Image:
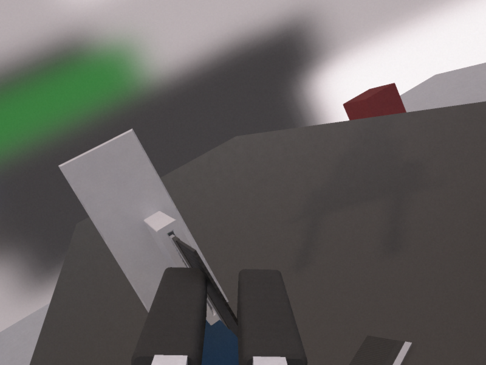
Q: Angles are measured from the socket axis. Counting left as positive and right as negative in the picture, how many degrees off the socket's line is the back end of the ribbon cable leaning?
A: 2.3°
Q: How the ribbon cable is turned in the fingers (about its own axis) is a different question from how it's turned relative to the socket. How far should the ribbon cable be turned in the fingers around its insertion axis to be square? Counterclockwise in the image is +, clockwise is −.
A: -32.6°
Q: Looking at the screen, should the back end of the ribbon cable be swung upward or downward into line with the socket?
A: downward
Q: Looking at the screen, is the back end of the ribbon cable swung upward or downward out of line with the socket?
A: upward
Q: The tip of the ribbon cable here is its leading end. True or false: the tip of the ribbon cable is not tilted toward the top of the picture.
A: True
